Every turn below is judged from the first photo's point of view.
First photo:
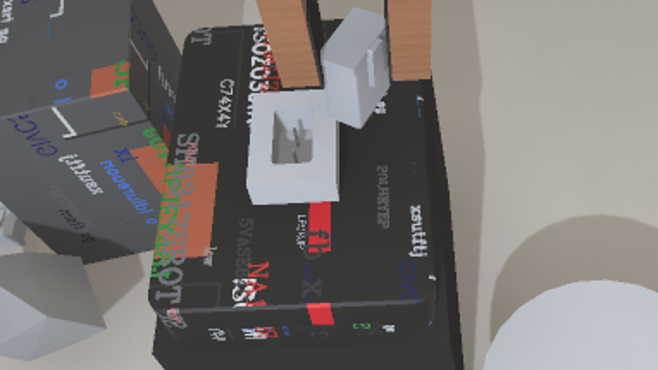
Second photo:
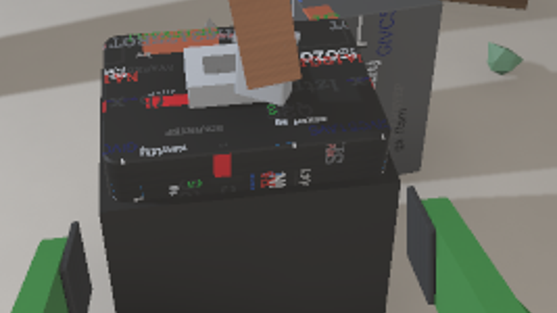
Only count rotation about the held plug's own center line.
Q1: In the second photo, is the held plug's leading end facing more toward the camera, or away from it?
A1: away
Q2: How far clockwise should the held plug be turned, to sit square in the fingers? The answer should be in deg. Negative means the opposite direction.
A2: -29
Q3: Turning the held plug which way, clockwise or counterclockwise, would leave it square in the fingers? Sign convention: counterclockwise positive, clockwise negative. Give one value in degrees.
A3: 29
